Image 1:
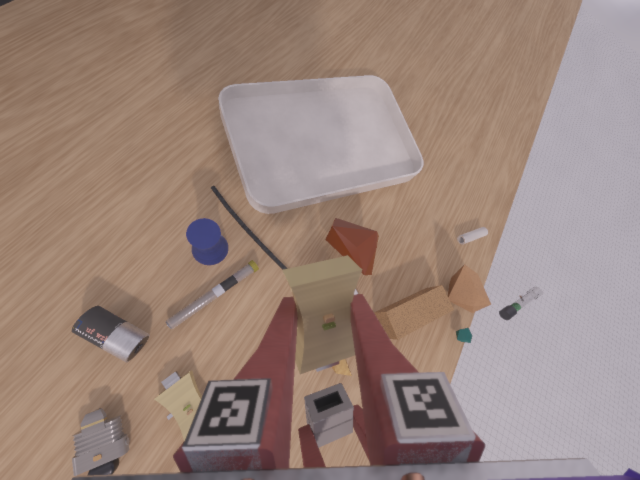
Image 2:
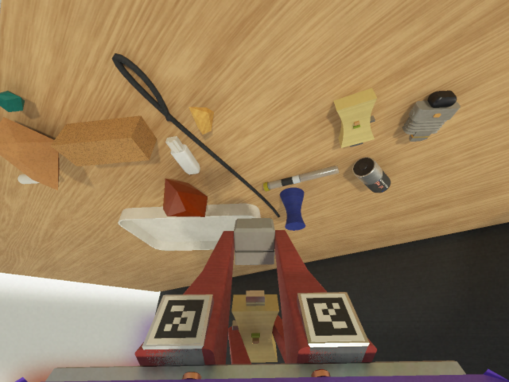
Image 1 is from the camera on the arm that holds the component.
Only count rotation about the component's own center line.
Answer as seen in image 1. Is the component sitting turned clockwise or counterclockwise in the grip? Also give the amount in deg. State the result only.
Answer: 20 deg counterclockwise
